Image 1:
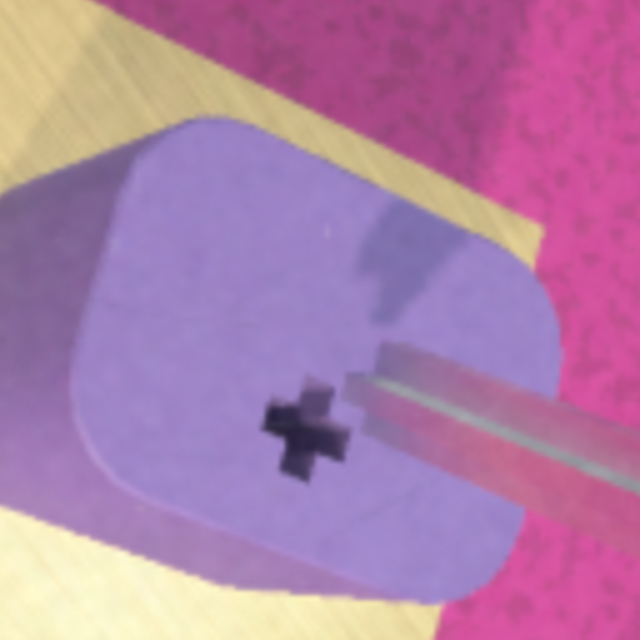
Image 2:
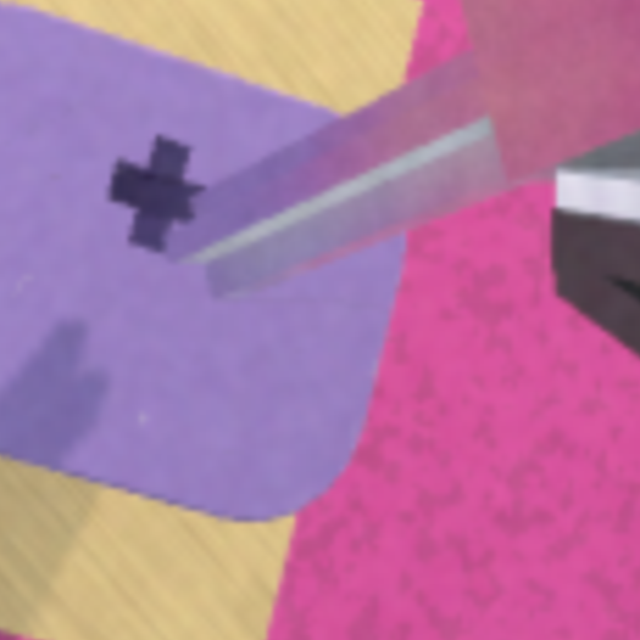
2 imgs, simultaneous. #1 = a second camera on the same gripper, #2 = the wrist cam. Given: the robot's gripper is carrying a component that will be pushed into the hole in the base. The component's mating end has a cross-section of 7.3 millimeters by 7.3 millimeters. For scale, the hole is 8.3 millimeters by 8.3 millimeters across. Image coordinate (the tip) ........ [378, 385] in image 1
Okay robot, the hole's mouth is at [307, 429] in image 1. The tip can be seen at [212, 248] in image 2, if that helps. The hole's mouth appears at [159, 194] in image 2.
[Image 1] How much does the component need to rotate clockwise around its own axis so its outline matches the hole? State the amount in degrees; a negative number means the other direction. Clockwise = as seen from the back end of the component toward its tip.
18

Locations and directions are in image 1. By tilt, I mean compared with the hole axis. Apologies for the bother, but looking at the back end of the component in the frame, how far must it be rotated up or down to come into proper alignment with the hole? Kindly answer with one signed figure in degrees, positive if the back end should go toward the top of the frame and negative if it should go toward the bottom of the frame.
+19°

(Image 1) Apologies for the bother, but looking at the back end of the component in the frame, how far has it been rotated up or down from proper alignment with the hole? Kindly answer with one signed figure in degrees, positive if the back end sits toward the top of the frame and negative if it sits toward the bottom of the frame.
-19°

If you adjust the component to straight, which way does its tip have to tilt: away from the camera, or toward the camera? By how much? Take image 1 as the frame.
Away from the camera, 2 degrees

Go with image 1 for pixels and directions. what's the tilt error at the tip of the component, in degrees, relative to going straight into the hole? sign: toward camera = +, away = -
+2°

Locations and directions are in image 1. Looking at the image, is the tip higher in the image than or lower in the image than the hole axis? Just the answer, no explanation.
higher

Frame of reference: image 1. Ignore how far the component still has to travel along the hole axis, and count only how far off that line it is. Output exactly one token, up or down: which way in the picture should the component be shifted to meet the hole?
down

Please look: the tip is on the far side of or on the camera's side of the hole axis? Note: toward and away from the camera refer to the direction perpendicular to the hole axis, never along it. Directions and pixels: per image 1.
far side
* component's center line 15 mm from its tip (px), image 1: [516, 443]
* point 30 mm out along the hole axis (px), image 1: [579, 410]
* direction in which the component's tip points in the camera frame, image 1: [-0.43, -0.33, 0.84]
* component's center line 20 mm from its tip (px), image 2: [363, 178]
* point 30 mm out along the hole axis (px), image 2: [426, 240]
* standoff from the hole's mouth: 8.1 mm
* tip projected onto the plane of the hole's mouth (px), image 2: [151, 235]
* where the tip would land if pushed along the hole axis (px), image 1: [315, 392]

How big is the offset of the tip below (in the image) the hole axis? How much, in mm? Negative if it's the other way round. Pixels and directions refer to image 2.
3.1

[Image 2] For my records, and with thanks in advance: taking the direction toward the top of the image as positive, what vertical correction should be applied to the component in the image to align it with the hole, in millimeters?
+3.1 mm

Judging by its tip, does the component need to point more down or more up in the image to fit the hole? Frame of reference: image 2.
up

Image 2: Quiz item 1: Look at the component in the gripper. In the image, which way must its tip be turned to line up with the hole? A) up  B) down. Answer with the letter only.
A
